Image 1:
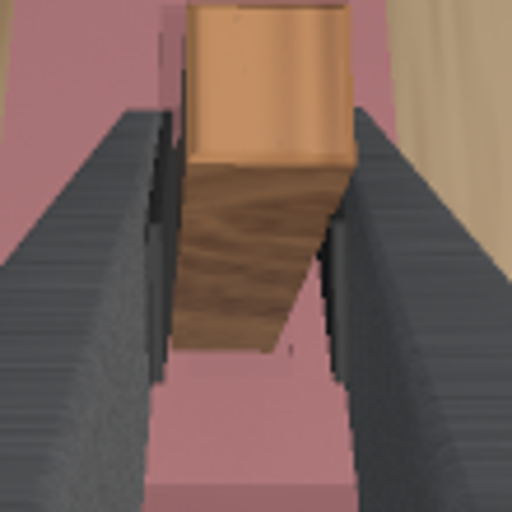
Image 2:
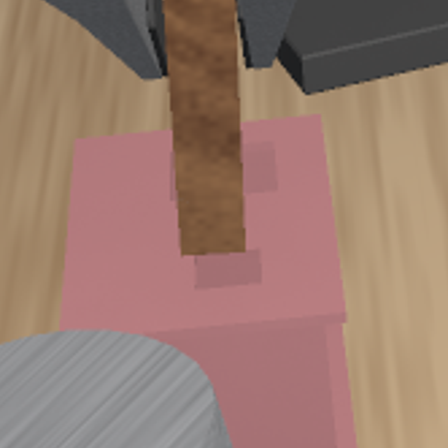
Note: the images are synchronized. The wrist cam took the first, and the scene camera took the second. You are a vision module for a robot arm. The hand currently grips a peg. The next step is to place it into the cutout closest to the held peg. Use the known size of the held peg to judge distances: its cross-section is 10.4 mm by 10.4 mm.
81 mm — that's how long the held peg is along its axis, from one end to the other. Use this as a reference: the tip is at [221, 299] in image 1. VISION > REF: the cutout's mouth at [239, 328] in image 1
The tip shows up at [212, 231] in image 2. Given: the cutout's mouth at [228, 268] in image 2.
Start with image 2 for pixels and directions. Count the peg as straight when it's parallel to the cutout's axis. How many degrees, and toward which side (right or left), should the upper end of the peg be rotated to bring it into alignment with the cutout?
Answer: 2° to the left

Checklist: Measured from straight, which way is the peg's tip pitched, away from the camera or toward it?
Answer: The tip is pitched 19° away from the camera.

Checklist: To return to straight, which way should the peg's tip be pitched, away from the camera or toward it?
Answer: The tip should be pitched 19° toward the camera.

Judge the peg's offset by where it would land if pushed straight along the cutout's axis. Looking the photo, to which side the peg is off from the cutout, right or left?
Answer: Left

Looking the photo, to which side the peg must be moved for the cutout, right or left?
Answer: Right
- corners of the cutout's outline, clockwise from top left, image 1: [188, 281], [289, 280], [293, 376], [188, 377]
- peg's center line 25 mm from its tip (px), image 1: [231, 252]
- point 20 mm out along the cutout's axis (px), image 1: [237, 228]
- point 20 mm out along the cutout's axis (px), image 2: [215, 160]
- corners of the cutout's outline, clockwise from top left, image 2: [194, 255], [260, 248], [262, 283], [195, 289]
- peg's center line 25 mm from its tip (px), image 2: [206, 123]
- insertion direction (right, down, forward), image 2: [0.09, 0.93, 0.37]
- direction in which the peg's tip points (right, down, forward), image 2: [0.02, 0.76, 0.65]
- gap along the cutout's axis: 7.7 mm
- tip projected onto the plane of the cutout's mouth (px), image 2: [216, 273]
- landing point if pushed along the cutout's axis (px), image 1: [222, 336]

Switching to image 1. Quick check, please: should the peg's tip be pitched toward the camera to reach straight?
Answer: Yes
